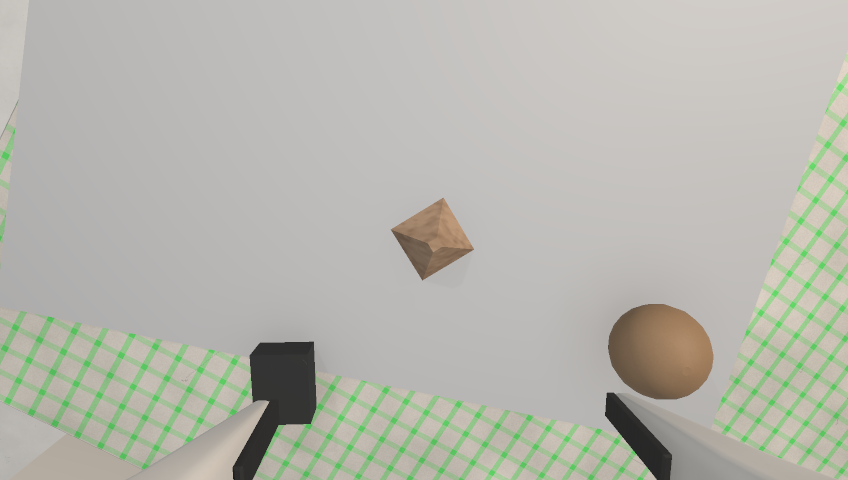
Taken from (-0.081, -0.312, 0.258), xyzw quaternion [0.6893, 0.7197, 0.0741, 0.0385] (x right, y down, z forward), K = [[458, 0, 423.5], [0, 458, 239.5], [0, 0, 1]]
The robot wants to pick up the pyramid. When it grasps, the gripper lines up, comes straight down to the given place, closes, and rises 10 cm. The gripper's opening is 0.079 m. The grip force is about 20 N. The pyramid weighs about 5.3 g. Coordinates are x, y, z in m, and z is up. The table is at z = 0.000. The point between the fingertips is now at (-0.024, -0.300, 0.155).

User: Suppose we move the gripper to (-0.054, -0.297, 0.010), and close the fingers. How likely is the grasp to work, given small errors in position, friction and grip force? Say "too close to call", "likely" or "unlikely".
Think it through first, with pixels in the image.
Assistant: Open fingertips: (356, 216) and (501, 215)
Their height above the table: 0.010 m
Way in: clear.
The fingers overlap it by 0.001 m from their tips.
They only catch its edge, so the first finger pushes it aside.
Answer: unlikely

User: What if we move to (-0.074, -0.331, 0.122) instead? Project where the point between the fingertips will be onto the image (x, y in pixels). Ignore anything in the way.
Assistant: (338, 184)
